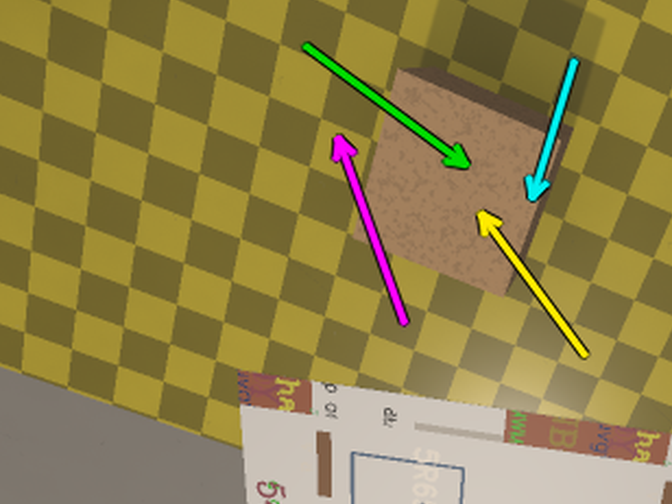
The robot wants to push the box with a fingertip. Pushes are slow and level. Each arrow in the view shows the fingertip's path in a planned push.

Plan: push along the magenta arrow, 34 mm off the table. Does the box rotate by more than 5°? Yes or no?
Yes
